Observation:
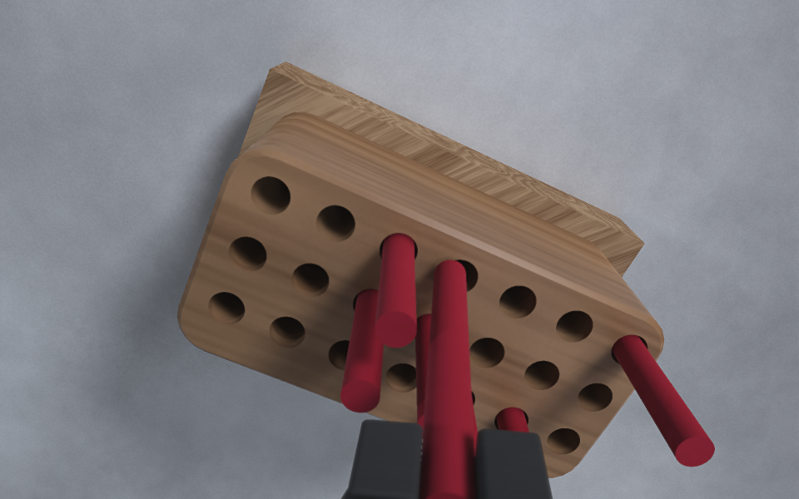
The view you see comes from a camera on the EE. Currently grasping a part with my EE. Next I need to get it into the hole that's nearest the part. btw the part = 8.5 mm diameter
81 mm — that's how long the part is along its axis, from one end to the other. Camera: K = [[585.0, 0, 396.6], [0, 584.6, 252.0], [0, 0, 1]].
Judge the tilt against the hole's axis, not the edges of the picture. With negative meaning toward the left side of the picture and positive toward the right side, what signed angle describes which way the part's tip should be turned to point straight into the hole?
-4°

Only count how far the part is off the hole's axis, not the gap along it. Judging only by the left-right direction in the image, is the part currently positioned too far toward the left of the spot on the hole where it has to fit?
Yes

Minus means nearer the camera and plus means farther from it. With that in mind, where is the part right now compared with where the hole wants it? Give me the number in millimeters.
-2 mm

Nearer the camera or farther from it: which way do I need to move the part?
Farther from it.

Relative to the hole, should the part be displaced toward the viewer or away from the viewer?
Away from the viewer
